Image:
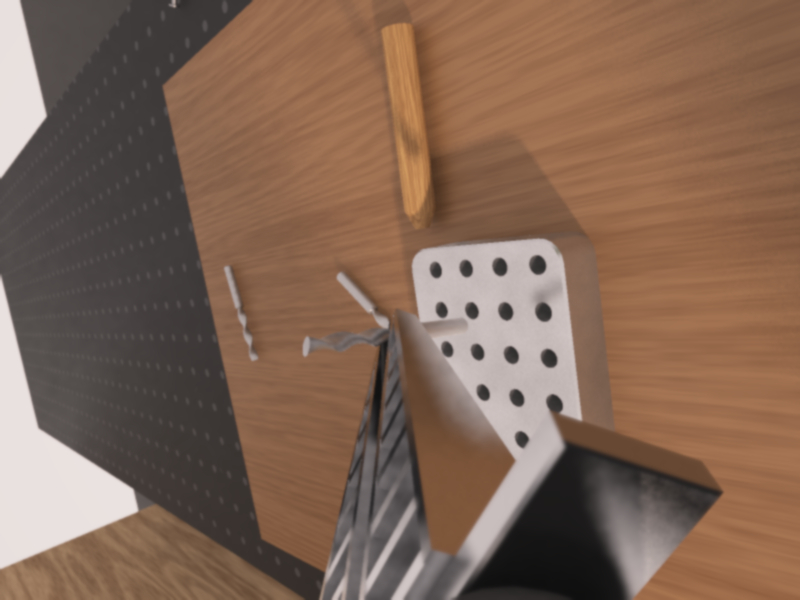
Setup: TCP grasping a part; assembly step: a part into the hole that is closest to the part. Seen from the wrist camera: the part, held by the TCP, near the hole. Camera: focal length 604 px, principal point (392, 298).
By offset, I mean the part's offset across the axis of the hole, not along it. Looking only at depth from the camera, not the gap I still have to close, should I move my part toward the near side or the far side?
Toward the near side.
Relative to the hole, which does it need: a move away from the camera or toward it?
toward
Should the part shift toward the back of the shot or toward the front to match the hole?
Toward the front
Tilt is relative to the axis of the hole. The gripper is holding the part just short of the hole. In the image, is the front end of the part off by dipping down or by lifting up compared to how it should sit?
down
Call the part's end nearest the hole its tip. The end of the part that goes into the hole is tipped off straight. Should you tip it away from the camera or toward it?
toward
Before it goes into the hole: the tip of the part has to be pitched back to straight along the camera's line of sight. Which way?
Toward the lens
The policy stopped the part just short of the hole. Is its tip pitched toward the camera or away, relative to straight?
Its tip is pitched away from the camera.
